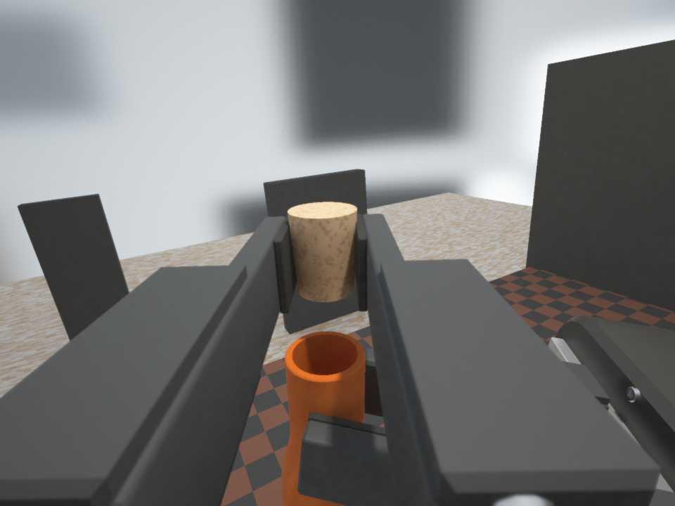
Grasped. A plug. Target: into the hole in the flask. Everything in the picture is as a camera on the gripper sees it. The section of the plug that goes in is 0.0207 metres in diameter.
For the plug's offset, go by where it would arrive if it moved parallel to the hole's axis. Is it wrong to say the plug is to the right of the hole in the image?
No
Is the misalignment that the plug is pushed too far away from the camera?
Yes
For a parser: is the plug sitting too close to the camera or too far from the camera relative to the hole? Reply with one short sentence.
It is too far from the camera.
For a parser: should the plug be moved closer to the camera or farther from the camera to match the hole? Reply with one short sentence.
It should be moved closer to the camera.
